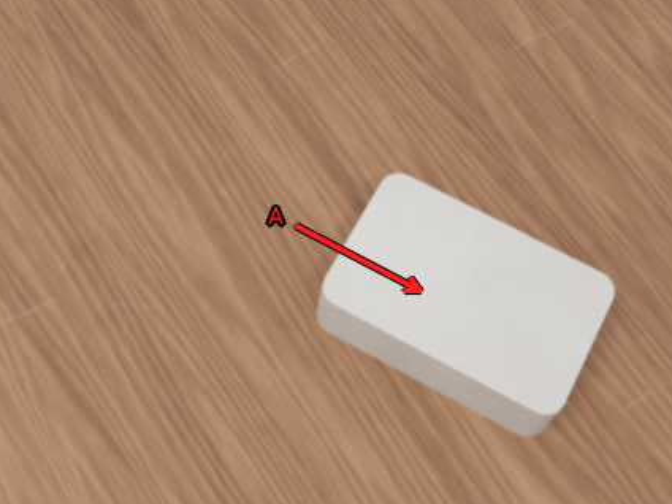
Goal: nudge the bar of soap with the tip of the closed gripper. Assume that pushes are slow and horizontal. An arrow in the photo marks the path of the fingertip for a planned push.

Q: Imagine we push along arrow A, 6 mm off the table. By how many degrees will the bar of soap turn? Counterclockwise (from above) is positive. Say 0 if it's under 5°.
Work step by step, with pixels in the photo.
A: The push goes from (296, 226) to (419, 290).
In the photo, it goes mostly right.
The center of mass is at (461, 302). Projected to the push's height, it's at (458, 309).
The push's line passes through the center of mass.
Pushing right, through the center of mass, slides it with almost no turn.
Answer: 0
